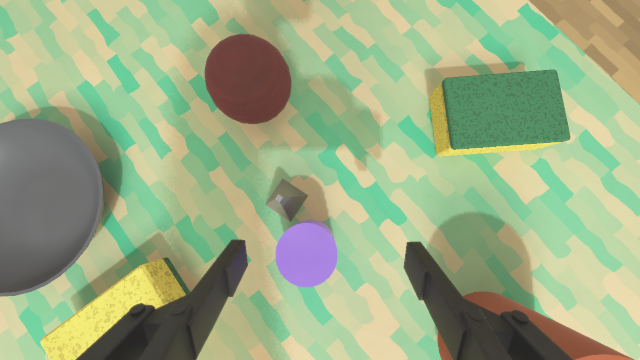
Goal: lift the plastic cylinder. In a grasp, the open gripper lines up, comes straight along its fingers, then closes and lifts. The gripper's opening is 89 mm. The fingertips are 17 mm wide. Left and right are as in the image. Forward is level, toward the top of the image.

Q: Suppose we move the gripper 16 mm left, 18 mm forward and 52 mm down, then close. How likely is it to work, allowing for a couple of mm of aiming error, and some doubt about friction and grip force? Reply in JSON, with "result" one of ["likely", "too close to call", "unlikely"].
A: {"result": "too close to call"}

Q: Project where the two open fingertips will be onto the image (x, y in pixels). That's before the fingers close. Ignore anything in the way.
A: [249, 216] and [361, 217]

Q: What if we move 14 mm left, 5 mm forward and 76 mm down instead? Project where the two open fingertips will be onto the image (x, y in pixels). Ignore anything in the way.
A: [259, 231] and [359, 232]

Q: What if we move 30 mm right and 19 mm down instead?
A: [302, 247] and [441, 249]

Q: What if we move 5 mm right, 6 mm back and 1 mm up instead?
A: [255, 263] and [415, 266]

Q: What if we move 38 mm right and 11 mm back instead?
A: [313, 273] and [475, 276]

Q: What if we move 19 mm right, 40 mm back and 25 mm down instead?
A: [286, 308] and [424, 310]

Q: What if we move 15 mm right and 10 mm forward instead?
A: [273, 235] and [431, 237]

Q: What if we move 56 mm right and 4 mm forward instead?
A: [345, 246] and [506, 248]
